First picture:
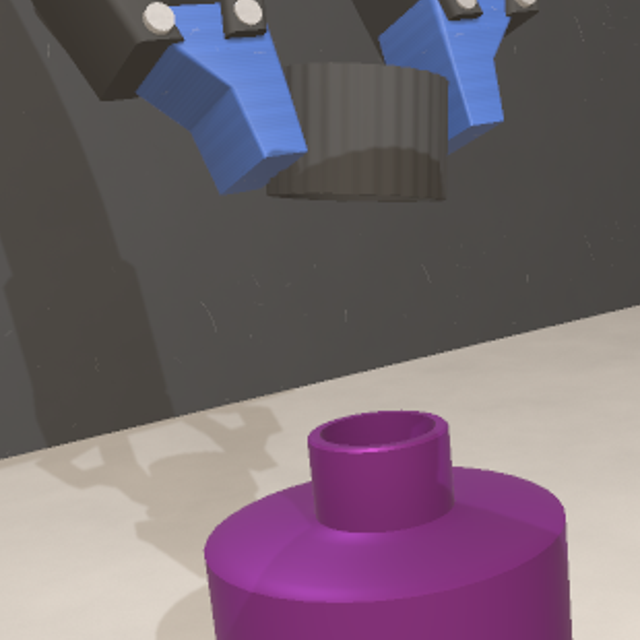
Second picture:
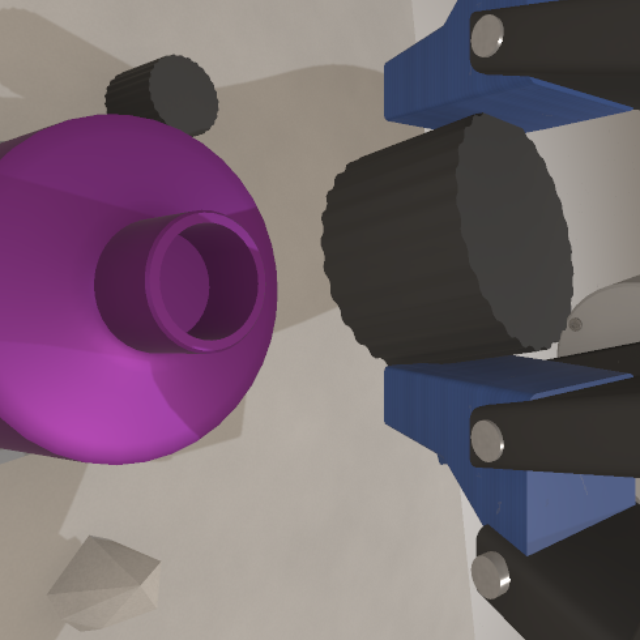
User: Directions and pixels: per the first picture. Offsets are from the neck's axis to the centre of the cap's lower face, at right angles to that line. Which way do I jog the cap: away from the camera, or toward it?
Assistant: toward
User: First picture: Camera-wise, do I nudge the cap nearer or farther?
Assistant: nearer
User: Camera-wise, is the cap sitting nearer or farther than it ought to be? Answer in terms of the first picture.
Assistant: farther
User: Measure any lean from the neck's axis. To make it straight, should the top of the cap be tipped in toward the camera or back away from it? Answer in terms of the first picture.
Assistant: It should be tipped 5 degrees in toward the camera.
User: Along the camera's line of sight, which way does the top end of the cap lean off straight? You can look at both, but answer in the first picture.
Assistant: Away from the camera
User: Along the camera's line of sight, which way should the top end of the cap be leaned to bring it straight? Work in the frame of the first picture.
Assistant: Toward the camera
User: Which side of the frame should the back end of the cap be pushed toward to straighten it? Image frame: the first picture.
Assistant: Left
